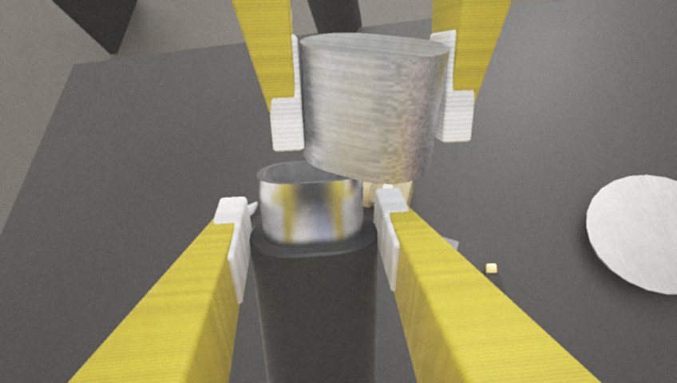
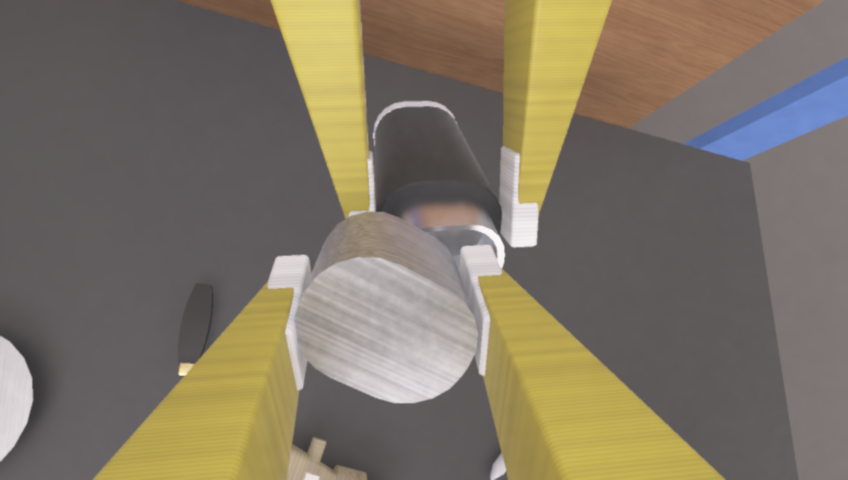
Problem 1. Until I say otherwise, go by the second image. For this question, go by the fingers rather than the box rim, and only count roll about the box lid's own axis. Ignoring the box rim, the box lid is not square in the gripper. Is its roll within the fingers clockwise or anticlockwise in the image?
Clockwise
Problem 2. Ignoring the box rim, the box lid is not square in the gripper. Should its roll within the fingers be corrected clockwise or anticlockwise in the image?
Anticlockwise
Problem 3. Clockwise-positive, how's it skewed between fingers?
+32°
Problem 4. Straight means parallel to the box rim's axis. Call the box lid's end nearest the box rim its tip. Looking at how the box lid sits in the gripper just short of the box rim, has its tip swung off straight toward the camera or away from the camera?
Its tip has swung 12° away from the camera.
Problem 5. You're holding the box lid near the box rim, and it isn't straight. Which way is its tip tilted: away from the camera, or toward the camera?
away
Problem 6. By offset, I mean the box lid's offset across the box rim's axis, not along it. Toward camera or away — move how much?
2 mm away from the camera.
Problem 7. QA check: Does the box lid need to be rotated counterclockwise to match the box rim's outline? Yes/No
Yes
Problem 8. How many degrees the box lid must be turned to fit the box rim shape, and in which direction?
32° counterclockwise
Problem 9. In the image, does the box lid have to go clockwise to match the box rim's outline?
No.
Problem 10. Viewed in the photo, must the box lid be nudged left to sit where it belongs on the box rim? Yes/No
No
